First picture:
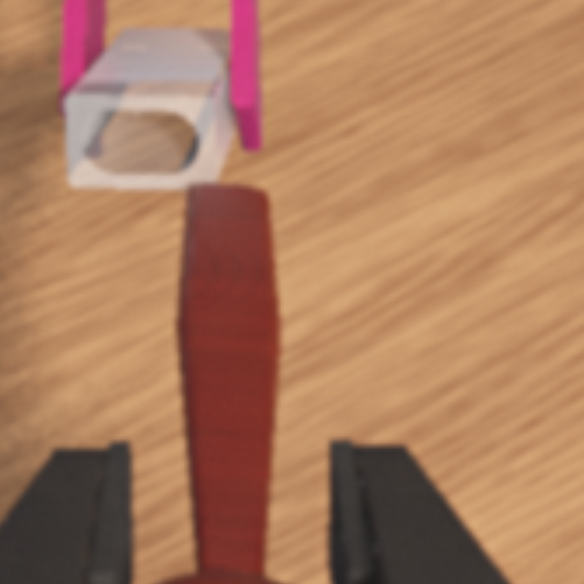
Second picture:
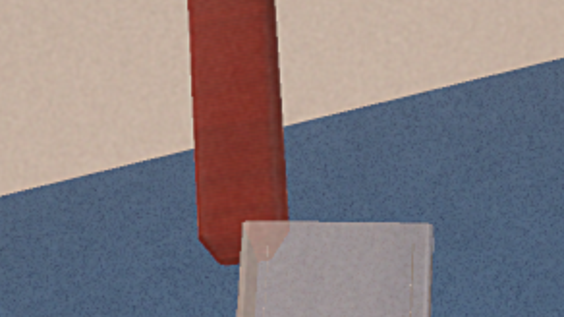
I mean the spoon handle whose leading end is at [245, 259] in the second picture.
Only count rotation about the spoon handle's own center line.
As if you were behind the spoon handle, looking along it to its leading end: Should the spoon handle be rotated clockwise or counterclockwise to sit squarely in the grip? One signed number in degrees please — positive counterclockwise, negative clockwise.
5.5

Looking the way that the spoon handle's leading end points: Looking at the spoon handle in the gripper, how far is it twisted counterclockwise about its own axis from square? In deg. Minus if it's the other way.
-5.5

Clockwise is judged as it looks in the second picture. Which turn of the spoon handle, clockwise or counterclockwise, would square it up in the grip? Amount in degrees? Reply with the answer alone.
Clockwise, 5.5°
